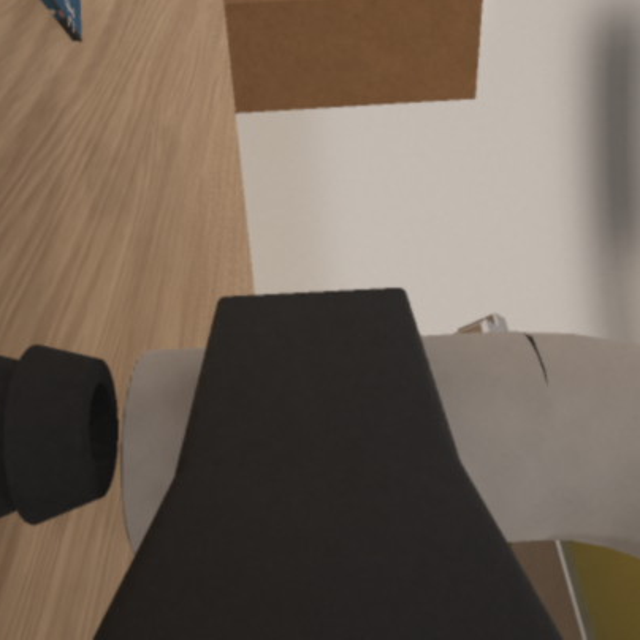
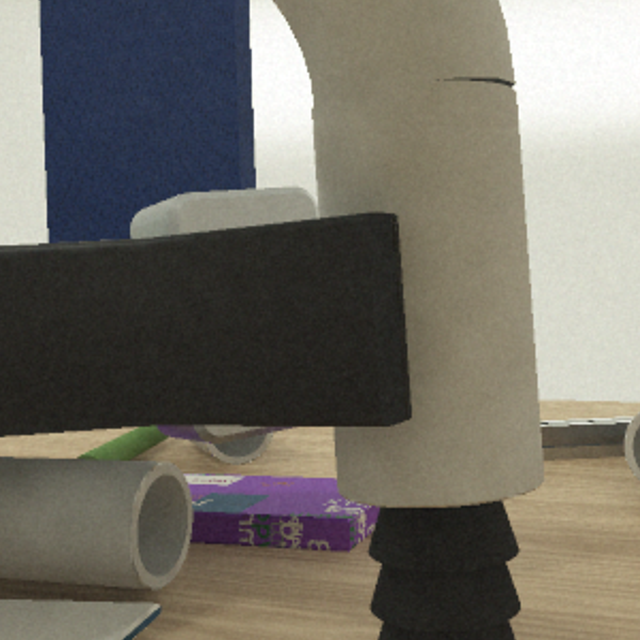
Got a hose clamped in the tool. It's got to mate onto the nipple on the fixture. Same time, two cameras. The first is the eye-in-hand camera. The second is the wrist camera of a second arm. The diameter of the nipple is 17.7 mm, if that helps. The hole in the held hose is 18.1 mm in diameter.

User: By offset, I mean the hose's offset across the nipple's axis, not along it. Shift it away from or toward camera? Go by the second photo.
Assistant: Away

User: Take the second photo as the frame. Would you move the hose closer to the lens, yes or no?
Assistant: No

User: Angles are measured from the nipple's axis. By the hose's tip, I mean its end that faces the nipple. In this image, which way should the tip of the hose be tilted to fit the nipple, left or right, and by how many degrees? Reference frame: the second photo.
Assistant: Left, 2 degrees

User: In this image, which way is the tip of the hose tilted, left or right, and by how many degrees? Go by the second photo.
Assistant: Right, 2 degrees
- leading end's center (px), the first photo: (147, 453)
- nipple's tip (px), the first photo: (101, 426)
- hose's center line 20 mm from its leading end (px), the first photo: (328, 443)
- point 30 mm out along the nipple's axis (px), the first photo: (394, 402)
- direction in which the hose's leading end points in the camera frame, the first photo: [-1.00, 0.05, -0.03]
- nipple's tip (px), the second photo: (441, 496)
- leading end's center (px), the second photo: (440, 485)
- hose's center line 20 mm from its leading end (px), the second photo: (427, 303)
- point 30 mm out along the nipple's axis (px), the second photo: (432, 241)
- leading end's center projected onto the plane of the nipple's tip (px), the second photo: (441, 512)
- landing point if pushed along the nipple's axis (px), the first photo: (119, 455)
